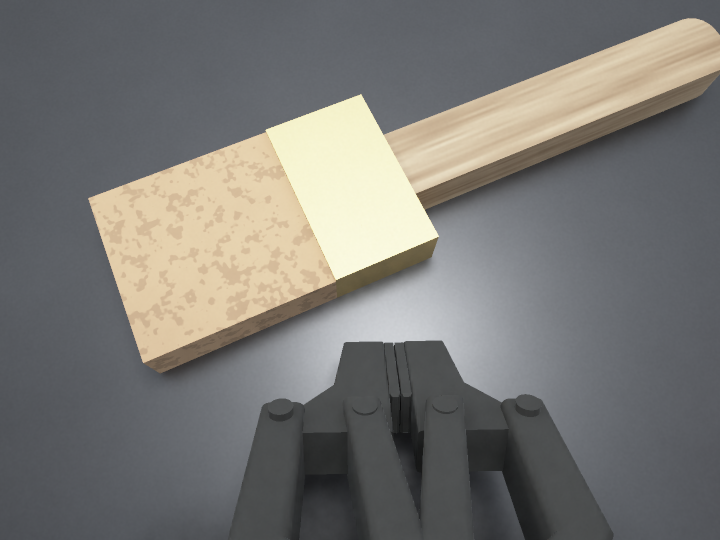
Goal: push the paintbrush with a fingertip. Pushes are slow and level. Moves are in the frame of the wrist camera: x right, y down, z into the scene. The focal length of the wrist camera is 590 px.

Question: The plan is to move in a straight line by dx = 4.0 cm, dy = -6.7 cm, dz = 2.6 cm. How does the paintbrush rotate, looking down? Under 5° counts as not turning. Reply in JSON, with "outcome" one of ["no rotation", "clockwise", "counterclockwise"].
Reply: {"outcome": "counterclockwise"}

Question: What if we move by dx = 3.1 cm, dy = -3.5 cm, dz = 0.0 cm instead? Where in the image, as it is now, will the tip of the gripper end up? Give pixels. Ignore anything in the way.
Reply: (532, 203)
